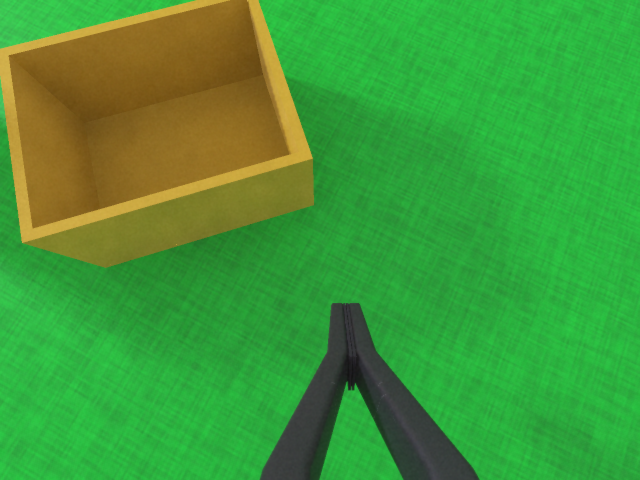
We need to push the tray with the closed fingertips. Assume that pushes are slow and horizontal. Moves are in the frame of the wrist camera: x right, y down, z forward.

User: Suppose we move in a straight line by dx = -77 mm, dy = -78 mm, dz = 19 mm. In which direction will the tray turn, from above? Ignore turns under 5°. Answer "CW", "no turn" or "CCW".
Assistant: no turn

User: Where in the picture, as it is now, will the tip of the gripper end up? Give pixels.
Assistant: (153, 116)

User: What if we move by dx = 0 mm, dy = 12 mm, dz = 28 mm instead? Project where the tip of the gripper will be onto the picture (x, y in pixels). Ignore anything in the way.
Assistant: (341, 332)

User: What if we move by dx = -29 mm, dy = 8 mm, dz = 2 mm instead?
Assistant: (264, 337)

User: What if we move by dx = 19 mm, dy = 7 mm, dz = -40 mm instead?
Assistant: (433, 381)

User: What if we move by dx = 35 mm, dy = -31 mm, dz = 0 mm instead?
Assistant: (442, 230)
